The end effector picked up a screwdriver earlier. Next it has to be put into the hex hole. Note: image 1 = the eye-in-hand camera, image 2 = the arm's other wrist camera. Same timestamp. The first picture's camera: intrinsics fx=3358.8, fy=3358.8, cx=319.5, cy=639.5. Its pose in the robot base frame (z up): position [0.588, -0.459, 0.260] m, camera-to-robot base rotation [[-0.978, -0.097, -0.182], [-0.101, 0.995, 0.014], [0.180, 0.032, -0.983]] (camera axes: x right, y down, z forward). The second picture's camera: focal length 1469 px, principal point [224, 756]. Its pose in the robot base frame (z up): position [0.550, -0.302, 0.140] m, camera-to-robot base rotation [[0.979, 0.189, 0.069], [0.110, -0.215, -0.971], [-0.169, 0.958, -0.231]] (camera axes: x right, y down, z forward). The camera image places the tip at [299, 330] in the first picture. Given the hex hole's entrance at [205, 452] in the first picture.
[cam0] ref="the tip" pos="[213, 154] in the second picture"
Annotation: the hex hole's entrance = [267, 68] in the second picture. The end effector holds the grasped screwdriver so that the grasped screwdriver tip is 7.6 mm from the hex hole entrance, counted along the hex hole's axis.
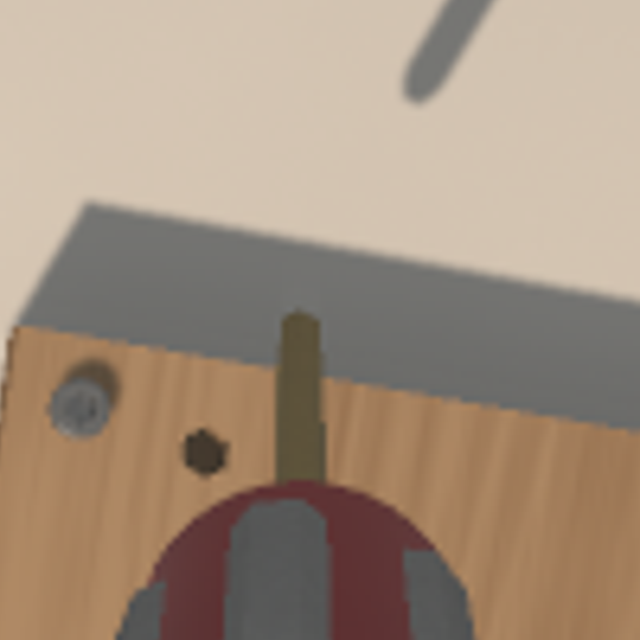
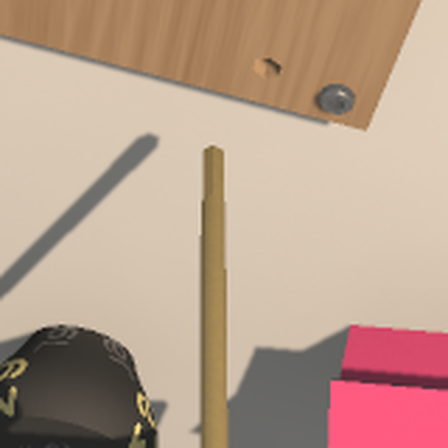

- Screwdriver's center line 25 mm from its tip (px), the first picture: [300, 409]
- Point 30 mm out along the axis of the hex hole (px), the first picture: [271, 441]
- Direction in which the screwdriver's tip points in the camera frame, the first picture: [-0.01, -0.30, 0.95]
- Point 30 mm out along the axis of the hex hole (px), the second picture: [228, 269]
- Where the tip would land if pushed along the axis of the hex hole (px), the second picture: [222, 106]
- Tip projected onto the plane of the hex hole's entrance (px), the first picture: [282, 335]
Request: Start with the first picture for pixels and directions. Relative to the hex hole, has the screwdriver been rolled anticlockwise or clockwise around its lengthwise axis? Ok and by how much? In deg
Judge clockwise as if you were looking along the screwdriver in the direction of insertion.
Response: Hard to tell from this view: somewhere between 3° anticlockwise and 38° anticlockwise. I'd look again from closer, or from another side.
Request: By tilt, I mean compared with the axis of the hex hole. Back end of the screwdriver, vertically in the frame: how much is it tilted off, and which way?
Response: 16°, down
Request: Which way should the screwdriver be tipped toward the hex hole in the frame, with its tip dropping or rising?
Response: dropping
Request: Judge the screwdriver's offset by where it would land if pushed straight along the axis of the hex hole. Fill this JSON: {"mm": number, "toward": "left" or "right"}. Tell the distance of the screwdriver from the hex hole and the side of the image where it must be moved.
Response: {"mm": 5.9, "toward": "left"}
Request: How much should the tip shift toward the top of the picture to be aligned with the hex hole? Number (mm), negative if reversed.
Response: -8.9
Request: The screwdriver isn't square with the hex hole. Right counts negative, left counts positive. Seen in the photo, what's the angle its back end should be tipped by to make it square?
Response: -10°
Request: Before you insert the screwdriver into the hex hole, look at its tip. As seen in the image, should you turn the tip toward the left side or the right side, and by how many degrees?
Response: The left side, 10 degrees
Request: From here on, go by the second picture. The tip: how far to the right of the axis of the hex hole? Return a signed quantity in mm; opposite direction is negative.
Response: -4.9
